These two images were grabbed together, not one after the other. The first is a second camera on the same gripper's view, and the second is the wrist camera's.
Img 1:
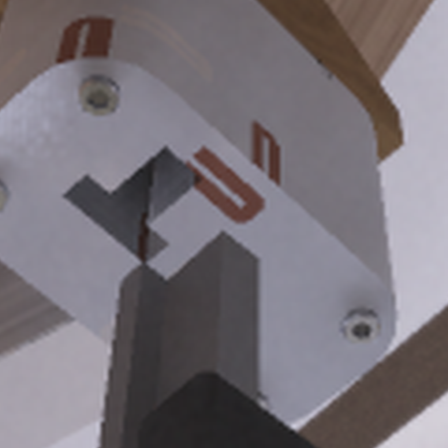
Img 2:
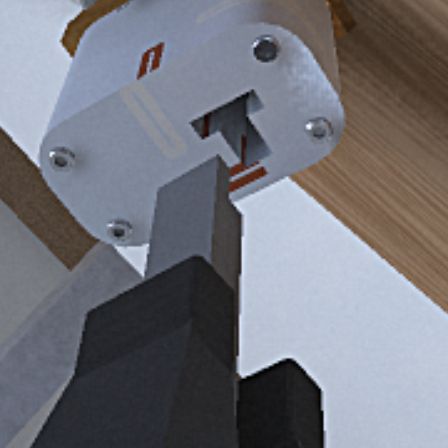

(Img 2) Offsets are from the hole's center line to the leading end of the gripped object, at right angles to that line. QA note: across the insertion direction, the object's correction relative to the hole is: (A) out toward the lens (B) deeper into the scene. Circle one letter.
A
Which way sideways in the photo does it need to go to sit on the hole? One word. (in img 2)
right
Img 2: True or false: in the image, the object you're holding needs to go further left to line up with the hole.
False
